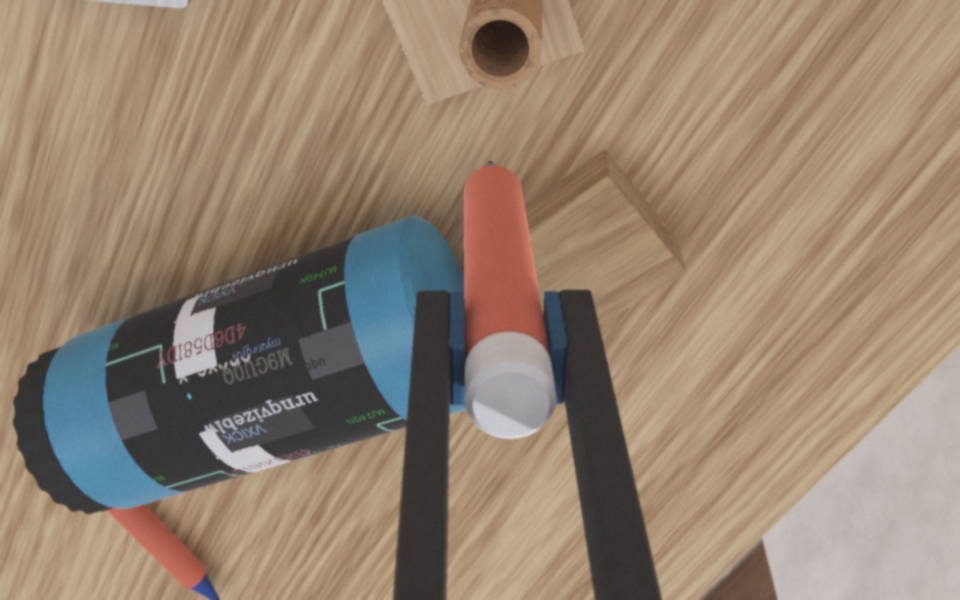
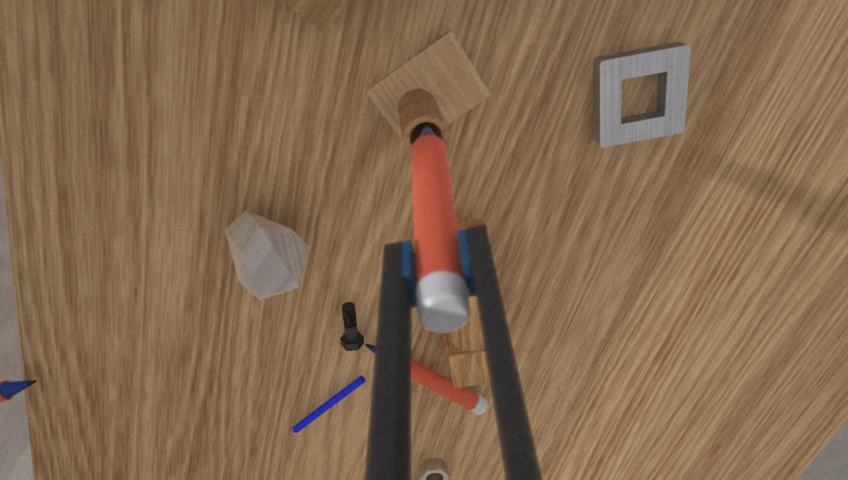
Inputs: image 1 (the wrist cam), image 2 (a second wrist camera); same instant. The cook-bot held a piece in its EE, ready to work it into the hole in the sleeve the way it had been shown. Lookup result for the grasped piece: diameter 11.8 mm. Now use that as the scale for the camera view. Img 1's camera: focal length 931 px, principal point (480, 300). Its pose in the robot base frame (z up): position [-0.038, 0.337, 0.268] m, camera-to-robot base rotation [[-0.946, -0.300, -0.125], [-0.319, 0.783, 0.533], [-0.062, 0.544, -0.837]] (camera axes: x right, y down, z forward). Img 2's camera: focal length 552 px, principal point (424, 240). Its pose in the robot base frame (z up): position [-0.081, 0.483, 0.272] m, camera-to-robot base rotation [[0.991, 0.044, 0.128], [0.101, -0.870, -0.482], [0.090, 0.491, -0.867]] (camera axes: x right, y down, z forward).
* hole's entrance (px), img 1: (500, 50)
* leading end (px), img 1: (490, 163)
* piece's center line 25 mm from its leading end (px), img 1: (493, 203)
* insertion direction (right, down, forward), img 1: [0.06, -0.54, 0.84]
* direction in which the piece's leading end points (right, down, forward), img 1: [-0.02, -0.45, 0.89]
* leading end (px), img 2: (426, 126)
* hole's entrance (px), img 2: (426, 138)
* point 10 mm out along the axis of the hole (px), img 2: (428, 147)
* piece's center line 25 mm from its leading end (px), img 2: (429, 159)
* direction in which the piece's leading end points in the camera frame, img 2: [-0.04, -0.60, 0.80]
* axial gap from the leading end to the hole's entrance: 31 mm
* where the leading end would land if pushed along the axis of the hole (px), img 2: (419, 103)
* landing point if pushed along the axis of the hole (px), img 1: (496, 111)

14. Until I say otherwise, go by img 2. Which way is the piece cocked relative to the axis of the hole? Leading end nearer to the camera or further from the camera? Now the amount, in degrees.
6° nearer

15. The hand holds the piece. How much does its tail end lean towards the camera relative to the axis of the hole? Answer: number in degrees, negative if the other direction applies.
-6

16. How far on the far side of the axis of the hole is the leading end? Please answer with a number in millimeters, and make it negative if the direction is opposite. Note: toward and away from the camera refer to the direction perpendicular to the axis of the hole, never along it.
-16

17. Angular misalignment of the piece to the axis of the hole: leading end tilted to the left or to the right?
right

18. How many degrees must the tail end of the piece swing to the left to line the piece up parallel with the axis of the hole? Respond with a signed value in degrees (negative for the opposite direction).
-5
